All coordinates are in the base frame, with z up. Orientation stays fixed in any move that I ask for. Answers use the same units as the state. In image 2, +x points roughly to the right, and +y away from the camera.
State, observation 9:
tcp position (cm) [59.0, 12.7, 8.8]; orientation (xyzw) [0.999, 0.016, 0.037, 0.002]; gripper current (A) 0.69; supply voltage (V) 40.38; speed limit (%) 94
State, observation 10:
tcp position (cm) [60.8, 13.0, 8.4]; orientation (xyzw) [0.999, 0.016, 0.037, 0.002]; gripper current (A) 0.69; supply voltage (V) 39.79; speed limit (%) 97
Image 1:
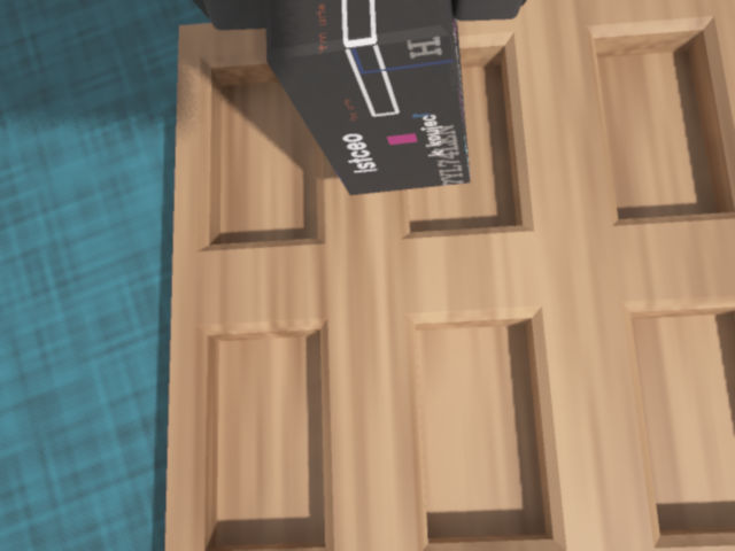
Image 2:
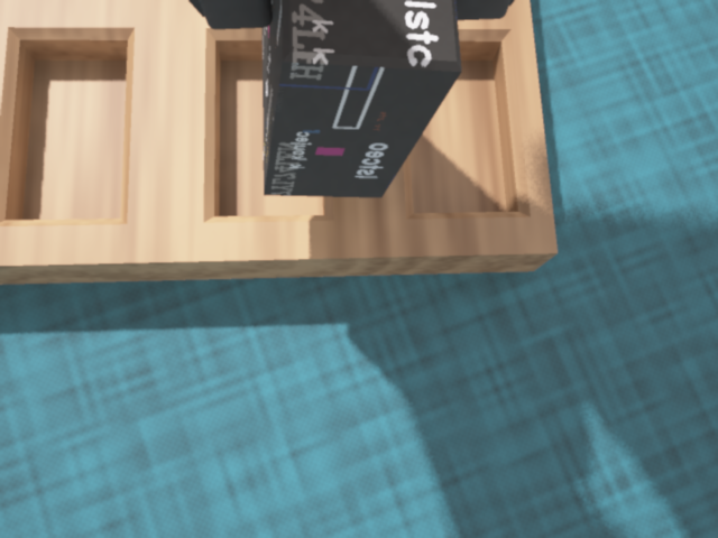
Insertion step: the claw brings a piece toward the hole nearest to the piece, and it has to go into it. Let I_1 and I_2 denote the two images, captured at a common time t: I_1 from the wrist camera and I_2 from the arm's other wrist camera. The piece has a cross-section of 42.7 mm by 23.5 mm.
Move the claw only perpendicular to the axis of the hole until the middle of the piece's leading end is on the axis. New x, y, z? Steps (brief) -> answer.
Now at [60.8, 13.0, 8.4]
Move by [-1.2, 0.2, 0.0]
x: 60.8 - 1.2 = 59.6
y: 13.0 + 0.2 = 13.2
z: 8.4 + 0.0 = 8.4
Answer: [59.6, 13.2, 8.4]
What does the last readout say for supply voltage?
39.79 V
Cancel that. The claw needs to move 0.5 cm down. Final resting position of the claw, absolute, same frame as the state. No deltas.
[60.8, 13.0, 7.9]
